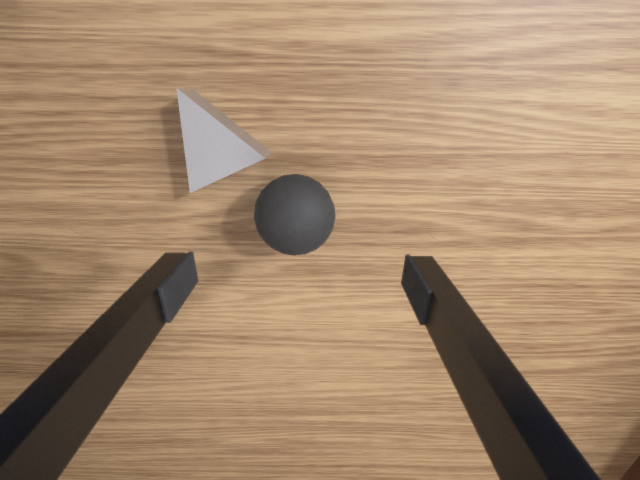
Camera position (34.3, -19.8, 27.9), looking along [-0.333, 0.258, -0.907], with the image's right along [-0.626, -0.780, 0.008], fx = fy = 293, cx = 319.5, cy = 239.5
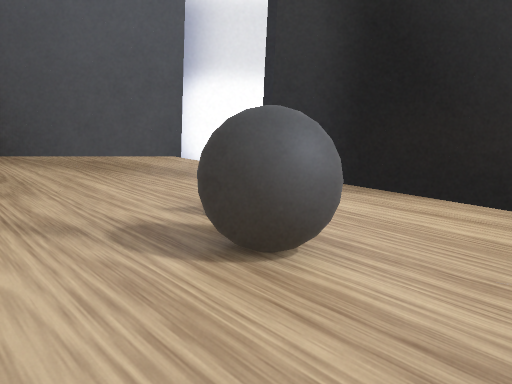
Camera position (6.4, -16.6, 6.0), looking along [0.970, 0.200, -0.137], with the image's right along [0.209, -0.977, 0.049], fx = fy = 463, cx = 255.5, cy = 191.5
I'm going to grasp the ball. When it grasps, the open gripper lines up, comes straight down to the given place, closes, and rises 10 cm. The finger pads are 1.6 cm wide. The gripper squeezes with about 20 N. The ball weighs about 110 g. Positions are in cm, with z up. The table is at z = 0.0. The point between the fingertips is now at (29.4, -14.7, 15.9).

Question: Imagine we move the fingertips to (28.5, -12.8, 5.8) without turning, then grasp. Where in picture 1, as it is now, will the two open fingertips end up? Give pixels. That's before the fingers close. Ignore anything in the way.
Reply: (234, 223) and (354, 225)

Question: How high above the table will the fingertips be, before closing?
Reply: 5.8 cm

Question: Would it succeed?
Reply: No

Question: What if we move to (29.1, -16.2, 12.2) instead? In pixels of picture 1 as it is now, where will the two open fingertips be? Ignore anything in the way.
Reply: (242, 223) and (410, 226)

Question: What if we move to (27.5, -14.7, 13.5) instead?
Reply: (237, 266) and (408, 269)
